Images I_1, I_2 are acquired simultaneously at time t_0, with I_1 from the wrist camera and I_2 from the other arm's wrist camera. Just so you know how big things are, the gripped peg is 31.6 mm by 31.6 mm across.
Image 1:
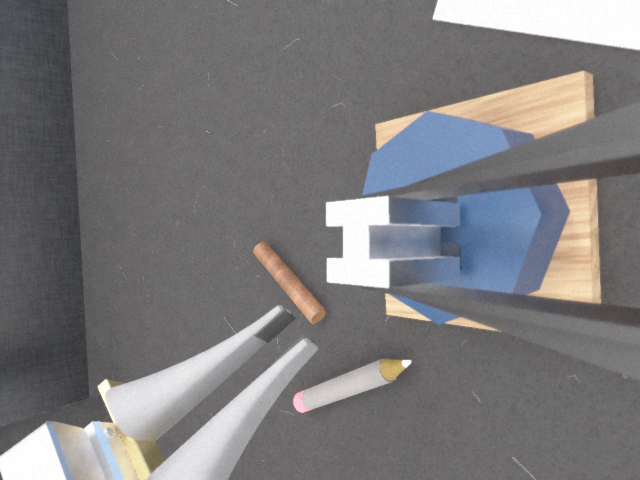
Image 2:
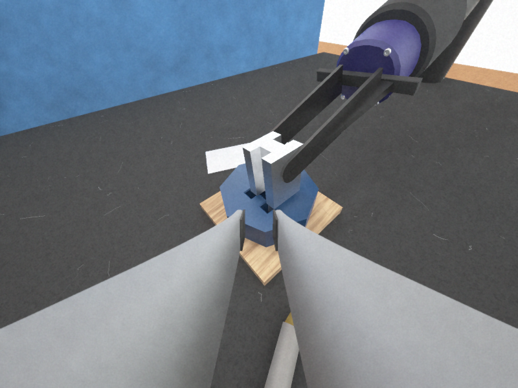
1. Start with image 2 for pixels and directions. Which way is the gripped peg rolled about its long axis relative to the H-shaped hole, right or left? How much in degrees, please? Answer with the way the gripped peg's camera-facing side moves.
0.0 degrees
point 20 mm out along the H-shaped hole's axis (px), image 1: (398, 234)
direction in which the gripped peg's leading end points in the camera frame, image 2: [0.10, 0.70, 0.71]
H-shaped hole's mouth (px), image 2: (268, 192)

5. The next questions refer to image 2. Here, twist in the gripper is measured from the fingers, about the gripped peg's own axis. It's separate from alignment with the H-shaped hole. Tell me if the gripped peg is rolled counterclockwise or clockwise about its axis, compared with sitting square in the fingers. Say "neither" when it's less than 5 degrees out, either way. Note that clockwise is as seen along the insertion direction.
neither

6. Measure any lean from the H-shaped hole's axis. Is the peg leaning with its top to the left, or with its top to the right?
Top to the left

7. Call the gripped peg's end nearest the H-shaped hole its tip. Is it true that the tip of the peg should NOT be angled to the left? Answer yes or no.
no
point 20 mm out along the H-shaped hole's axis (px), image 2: (268, 177)
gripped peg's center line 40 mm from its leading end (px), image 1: (366, 242)
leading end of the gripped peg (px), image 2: (274, 190)
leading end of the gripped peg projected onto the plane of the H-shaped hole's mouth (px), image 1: (433, 240)
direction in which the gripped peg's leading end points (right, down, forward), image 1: [0.73, 0.00, 0.68]
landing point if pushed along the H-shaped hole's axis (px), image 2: (274, 193)
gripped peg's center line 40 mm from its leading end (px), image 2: (272, 152)

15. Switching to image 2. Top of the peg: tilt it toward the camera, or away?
Toward

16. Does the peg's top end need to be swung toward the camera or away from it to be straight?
The top end needs to be swung toward the camera.

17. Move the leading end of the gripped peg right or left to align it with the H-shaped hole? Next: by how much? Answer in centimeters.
left, 0.57 cm
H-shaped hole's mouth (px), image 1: (426, 231)
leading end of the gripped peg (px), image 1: (428, 241)
